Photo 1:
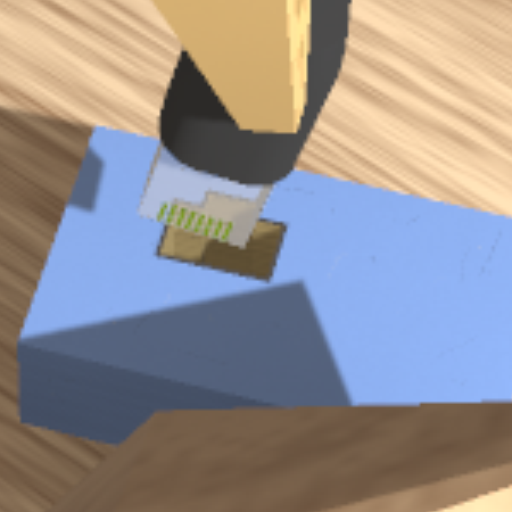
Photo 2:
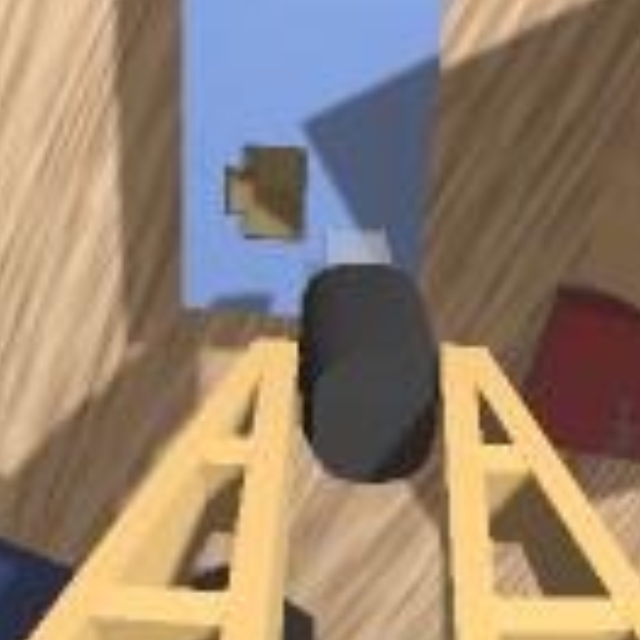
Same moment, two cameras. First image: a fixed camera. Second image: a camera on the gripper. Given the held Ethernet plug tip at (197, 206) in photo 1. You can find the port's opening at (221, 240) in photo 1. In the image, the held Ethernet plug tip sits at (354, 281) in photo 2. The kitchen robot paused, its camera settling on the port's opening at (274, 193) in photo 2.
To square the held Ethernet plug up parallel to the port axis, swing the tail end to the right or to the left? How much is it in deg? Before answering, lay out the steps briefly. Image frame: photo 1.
Tip at (197, 206)
10 mm back along its center line: (218, 155)
If it were straight, that would be at (201, 145)
The difference has a component of 18.2 px to the right
At about 10.0 px/mm, that's 18.2 / 10.0 = 1.8 mm
Its tail end leans asin(1.8 / 10) = 10° that way, so its tip points to the left
Answer: left, 10°

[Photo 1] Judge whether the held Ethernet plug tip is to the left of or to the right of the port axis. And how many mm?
left, 2.9 mm

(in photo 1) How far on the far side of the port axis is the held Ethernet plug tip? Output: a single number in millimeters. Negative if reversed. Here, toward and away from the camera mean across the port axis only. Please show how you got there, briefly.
Photo 1: tip at (197, 206), port at (221, 240)
Photo 2: tip at (354, 281), port at (274, 193)
Let g be the gap along the axis, d the offset away from photo 1's camera, and s the offset to the right in photo 1
s ≈ -2.9 mm
In photo 1 it looks 3.3 mm out along the axis: 0.6 g + 0.8 d + 0.01 s = 3.3
In photo 2 it looks 11.0 mm across the axis (right is positive): -0.94 d - 0.35 s = 11.0
Solving: g = 19.7 mm, d = -10.6 mm
Answer: -10.6

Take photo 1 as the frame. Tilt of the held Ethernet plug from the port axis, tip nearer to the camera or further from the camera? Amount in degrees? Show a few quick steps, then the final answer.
Tip at (197, 206)
10 mm back along its center line: (218, 155)
If it were straight, that would be at (201, 145)
The difference has a component of 7.4 px nearer to the camera
At about 7.93 px/mm, that's 7.4 / 7.93 = 0.9 mm
Its tail end leans asin(0.9 / 10) = 5° that way, so its tip points further from the camera
Answer: further, 5°
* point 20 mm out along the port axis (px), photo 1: (231, 126)
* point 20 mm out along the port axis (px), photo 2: (258, 269)
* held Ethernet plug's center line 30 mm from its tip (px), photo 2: (368, 387)
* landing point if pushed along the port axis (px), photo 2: (358, 204)
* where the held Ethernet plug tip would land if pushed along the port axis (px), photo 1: (189, 316)

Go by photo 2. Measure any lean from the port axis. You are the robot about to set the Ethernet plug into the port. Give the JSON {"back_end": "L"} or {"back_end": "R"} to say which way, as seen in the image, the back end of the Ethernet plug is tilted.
{"back_end": "R"}
